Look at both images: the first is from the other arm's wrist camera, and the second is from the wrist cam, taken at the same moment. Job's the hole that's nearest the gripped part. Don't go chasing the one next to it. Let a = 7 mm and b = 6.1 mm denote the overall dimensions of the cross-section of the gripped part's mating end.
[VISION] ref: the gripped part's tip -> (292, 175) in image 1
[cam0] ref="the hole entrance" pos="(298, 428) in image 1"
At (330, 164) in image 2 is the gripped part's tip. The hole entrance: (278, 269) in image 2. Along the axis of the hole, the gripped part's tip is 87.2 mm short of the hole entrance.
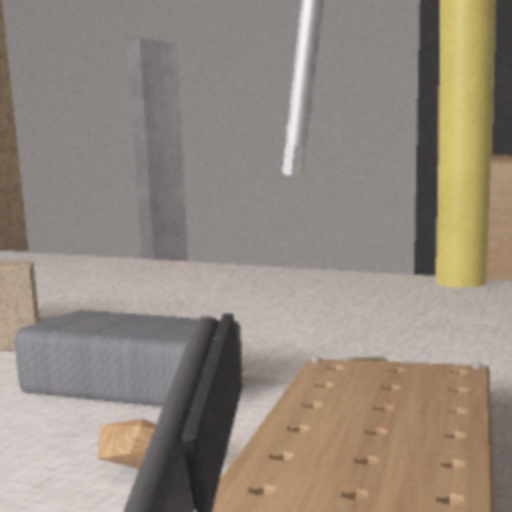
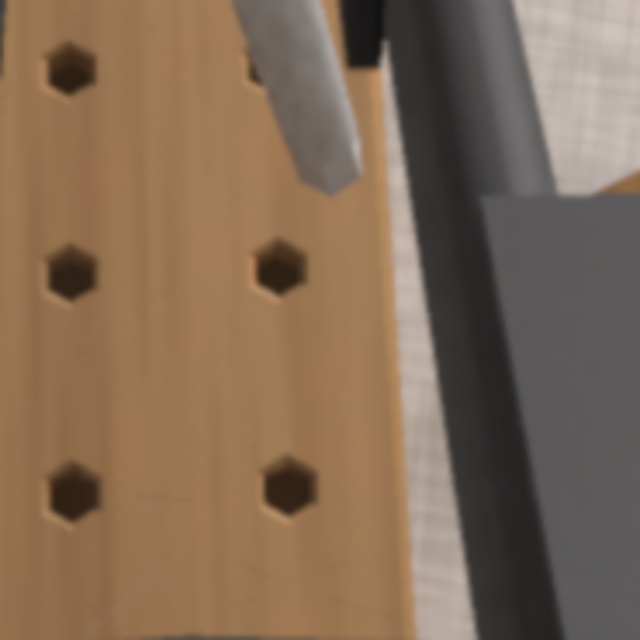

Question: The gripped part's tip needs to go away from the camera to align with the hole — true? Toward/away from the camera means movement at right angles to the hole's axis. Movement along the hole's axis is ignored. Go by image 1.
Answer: No
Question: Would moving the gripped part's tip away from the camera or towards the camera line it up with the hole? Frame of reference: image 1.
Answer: Towards
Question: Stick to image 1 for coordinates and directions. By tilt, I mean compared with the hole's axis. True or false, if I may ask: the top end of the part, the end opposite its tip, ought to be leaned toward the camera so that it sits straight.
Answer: False
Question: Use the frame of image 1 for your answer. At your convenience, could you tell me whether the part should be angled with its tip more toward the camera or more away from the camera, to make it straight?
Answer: Toward
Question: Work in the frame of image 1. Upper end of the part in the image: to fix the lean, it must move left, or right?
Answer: left
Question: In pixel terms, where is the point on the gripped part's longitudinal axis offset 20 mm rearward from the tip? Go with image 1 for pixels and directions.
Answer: (299, 113)
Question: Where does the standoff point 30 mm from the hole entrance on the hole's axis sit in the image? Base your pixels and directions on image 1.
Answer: (296, 346)
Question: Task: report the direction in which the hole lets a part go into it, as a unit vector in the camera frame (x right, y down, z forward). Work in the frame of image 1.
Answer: [-0.01, 0.95, 0.30]
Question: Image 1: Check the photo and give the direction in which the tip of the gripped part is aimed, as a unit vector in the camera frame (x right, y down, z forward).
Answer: [-0.16, 0.91, 0.38]
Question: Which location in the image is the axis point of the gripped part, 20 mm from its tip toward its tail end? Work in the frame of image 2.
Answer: (307, 95)
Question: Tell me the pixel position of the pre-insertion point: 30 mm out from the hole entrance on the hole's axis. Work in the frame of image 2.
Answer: (286, 218)
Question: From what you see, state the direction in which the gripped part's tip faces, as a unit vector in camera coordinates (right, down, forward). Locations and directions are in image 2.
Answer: [0.16, 0.45, 0.88]
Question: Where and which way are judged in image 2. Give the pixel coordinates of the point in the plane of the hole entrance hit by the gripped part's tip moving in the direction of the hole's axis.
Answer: (295, 328)
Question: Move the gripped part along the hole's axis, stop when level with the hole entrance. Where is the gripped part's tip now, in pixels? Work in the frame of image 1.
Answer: (297, 421)
